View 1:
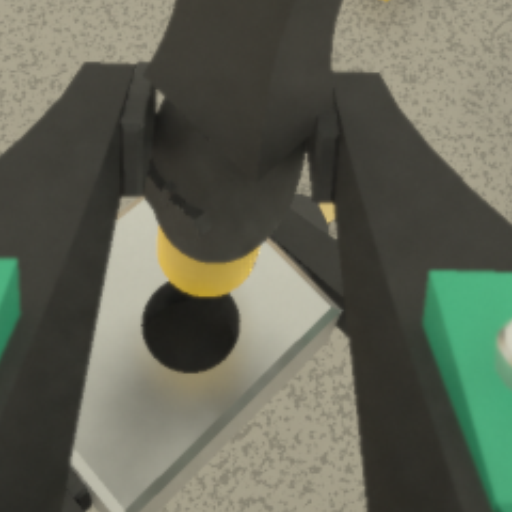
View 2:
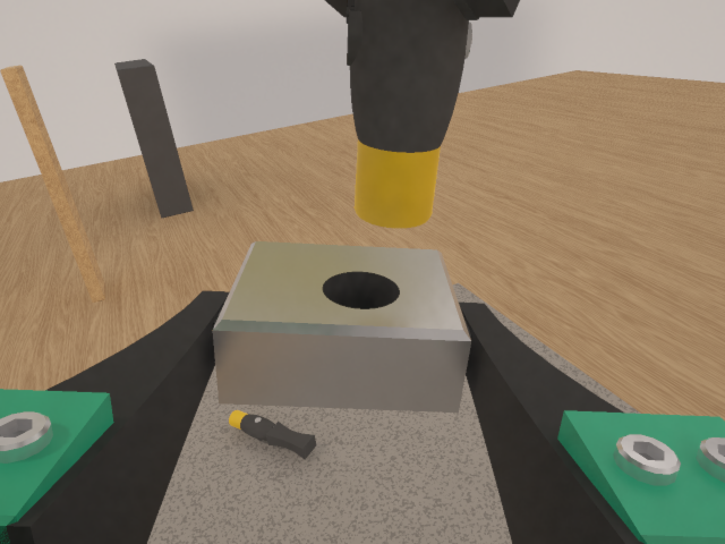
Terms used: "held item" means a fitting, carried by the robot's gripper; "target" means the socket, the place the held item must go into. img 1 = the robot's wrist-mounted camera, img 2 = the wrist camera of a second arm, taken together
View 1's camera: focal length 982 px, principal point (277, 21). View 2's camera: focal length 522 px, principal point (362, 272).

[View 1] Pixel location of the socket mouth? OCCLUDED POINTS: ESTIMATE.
(191, 323)
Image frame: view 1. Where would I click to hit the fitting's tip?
(206, 249)
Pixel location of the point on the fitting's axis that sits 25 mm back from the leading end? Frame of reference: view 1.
(223, 166)
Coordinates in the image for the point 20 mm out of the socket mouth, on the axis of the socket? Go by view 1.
(197, 269)
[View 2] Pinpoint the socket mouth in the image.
(361, 289)
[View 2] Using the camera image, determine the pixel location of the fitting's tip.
(392, 213)
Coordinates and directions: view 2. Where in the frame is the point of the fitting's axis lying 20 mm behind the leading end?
(403, 92)
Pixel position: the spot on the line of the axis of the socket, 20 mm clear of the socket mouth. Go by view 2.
(367, 180)
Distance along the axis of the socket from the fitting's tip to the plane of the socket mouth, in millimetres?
14 mm
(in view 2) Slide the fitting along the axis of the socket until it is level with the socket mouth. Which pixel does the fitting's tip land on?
(386, 282)
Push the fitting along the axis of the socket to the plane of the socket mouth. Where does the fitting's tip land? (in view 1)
(202, 286)
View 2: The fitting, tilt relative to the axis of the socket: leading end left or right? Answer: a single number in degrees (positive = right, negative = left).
0
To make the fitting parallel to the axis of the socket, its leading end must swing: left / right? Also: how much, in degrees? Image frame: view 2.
0°
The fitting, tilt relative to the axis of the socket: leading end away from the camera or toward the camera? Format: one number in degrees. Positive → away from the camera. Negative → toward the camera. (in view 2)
2
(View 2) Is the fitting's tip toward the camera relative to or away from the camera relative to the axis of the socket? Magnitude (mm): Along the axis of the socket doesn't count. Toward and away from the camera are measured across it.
Away, 3 mm
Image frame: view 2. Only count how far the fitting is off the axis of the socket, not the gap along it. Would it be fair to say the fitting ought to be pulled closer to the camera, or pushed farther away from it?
pulled
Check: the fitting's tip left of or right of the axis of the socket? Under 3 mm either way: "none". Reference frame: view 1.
none
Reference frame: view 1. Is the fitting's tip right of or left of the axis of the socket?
Right
